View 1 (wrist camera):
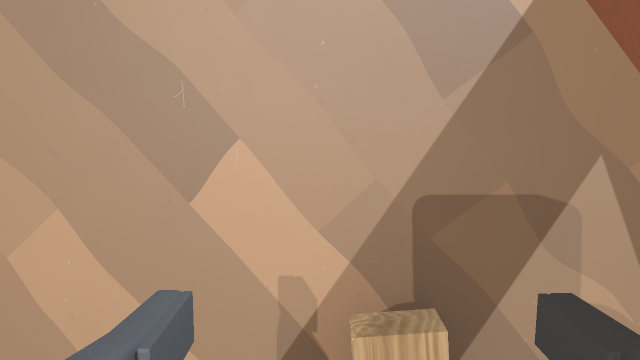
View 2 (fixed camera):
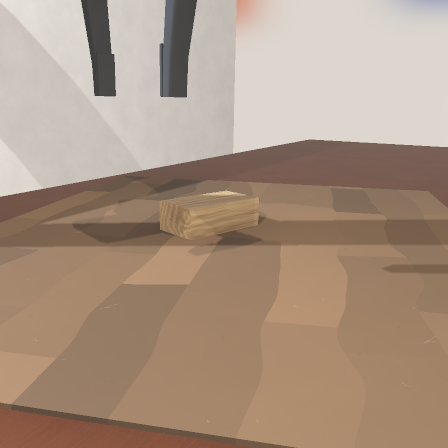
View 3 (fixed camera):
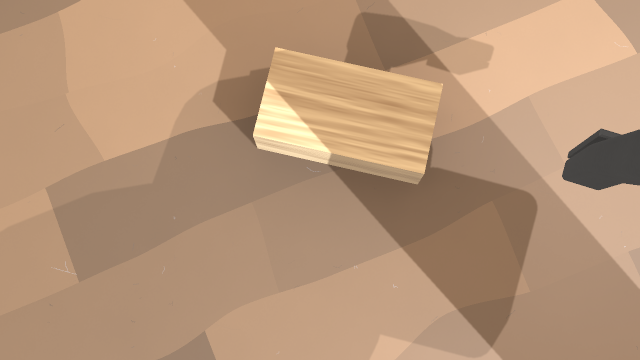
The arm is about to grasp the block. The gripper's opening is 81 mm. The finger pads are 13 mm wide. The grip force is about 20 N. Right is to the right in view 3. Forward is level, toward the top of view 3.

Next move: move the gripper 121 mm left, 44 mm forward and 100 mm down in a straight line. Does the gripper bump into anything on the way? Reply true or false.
true
